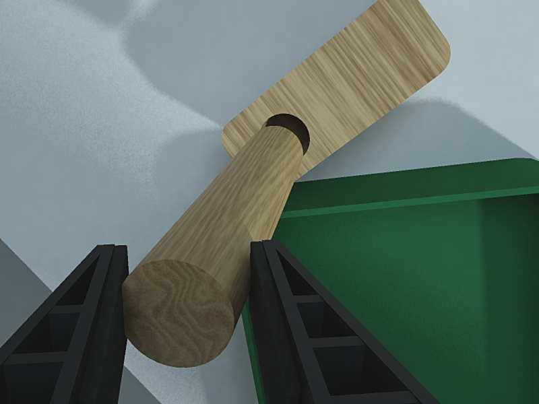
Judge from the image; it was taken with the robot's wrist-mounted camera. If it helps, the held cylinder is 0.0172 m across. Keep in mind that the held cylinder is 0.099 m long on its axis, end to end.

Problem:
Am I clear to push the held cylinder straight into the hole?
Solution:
Yes. It's lined up and straight, so push it straight in.
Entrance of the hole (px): (284, 139)
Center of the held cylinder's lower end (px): (274, 153)
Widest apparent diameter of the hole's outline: 51 px
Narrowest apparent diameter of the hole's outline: 50 px
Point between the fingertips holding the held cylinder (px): (190, 276)
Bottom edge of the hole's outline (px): (283, 164)
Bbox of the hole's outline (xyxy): [258, 113, 309, 164]
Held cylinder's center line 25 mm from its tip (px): (261, 175)
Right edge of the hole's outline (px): (309, 139)
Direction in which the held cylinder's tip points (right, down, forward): [0.15, -0.31, 0.94]
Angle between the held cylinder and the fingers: 17°
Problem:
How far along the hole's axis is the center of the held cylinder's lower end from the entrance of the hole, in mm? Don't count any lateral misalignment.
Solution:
Hard to tell from nearly end-on: roughly 14 to 35 mm. A look from the side would settle it.
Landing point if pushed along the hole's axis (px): (284, 139)
